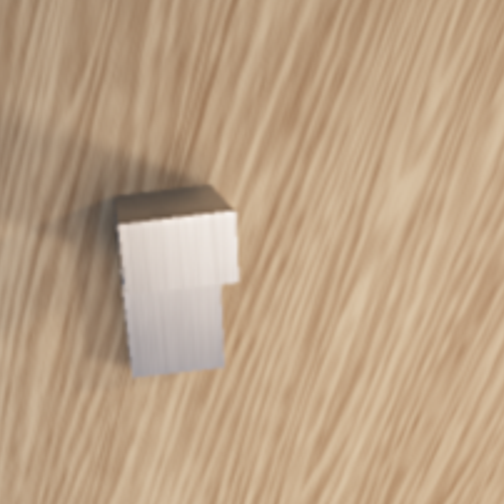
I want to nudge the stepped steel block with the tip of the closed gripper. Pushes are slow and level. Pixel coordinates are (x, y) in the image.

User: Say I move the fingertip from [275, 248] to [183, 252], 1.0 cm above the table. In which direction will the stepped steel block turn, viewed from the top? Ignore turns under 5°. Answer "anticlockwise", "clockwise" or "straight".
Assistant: straight
